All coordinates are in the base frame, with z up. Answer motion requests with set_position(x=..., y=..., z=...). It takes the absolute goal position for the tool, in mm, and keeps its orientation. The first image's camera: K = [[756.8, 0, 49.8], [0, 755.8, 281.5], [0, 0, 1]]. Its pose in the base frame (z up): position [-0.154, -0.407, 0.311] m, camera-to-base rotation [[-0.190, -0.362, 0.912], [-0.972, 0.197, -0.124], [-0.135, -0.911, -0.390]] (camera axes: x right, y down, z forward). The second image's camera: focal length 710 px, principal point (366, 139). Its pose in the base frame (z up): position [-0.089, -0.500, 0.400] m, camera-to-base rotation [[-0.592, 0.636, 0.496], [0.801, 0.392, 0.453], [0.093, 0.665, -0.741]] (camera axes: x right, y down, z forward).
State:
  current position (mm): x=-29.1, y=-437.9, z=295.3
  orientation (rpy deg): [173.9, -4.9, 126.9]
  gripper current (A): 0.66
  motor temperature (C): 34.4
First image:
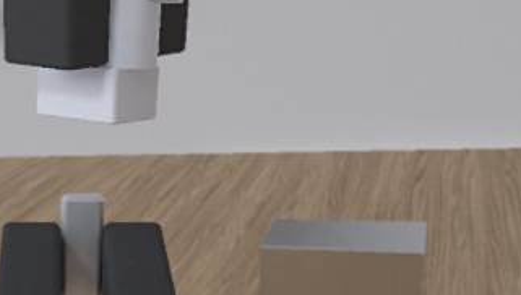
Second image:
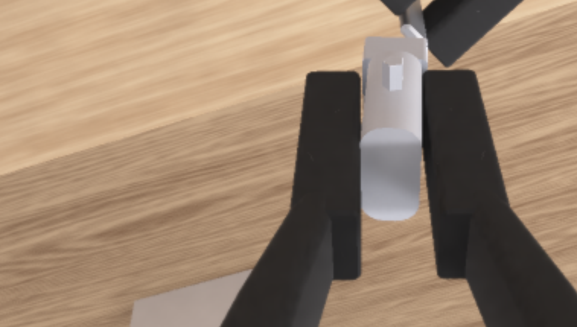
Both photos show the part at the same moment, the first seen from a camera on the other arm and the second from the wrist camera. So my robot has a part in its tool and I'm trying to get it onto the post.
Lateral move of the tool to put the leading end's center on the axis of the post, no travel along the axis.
set_position(x=-32.6, y=-435.0, z=295.6)
